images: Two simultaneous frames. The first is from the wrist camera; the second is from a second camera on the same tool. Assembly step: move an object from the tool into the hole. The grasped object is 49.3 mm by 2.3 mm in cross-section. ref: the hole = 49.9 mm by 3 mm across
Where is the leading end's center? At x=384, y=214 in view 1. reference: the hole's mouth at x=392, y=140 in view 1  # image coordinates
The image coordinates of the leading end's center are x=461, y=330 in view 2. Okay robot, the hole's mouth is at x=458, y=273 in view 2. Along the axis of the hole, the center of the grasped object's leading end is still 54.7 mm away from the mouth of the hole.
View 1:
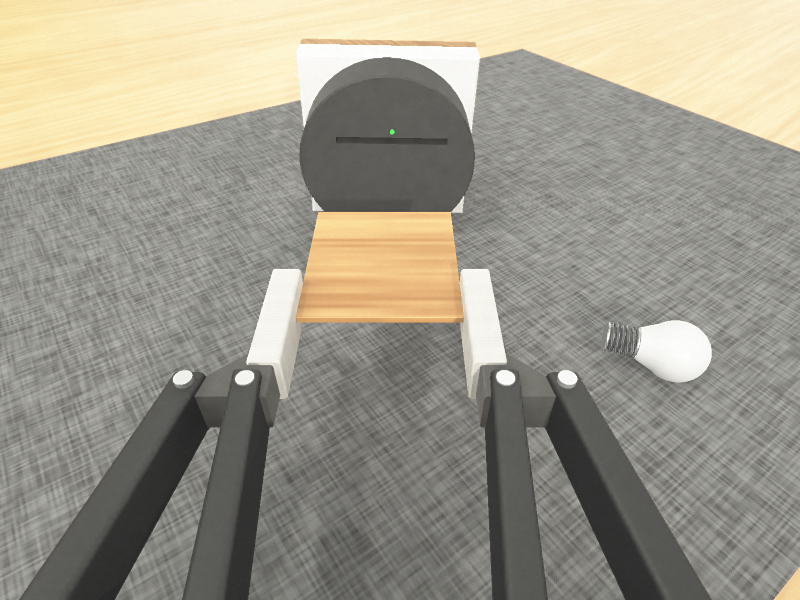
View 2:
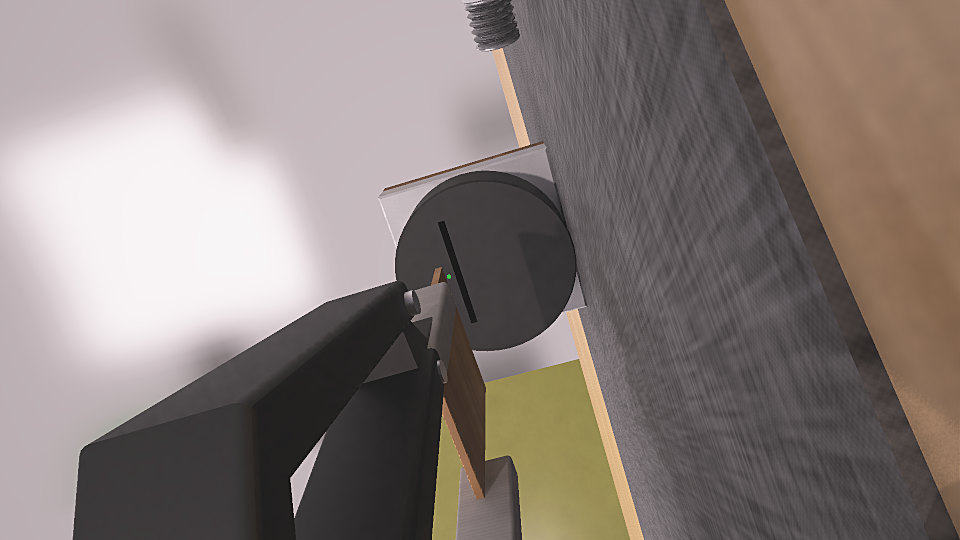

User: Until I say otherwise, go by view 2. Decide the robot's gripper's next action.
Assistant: Move the object 4.2 mm to the left and 0.8 mm nearer to the camera. Then guide it straight in.
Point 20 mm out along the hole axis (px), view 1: x=391, y=162
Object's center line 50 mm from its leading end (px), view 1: x=380, y=304
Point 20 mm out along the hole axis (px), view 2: x=455, y=290
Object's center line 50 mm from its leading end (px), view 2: x=453, y=411
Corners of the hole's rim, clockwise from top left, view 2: x=437, y=222, x=444, y=220, x=477, y=321, x=471, y=323
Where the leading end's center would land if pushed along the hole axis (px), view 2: x=467, y=276
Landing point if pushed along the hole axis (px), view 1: x=386, y=148
